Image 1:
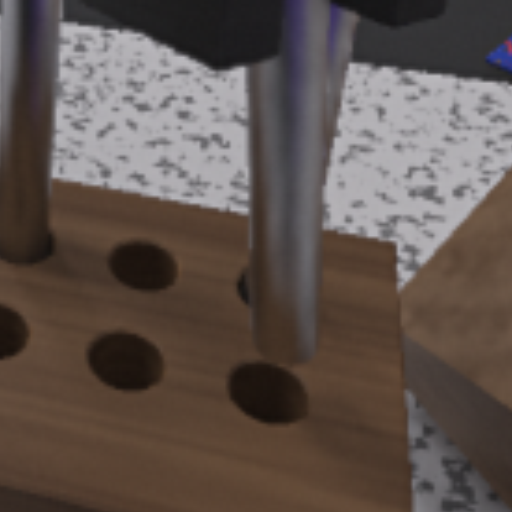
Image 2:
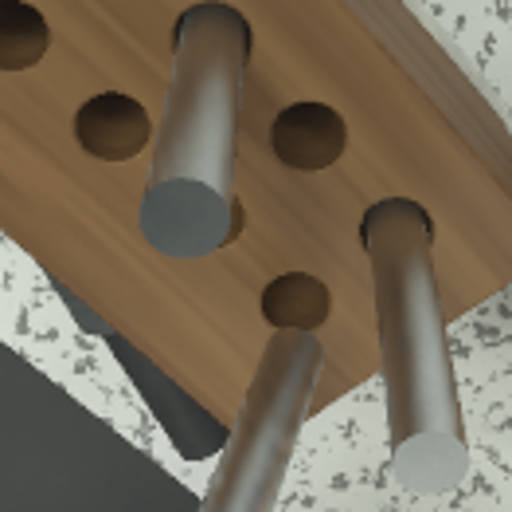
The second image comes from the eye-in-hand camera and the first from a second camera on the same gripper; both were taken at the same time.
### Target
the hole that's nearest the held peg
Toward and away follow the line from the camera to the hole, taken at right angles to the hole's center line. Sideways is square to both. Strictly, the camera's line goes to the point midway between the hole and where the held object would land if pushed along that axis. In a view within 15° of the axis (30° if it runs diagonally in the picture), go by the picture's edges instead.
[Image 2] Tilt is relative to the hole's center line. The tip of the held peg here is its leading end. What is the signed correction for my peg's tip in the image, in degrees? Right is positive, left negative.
-12°
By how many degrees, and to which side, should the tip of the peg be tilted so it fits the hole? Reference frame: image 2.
12° to the left
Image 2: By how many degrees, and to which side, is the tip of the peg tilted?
12° to the right
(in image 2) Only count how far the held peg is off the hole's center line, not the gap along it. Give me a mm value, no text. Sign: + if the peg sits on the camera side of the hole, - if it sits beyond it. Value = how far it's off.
-1
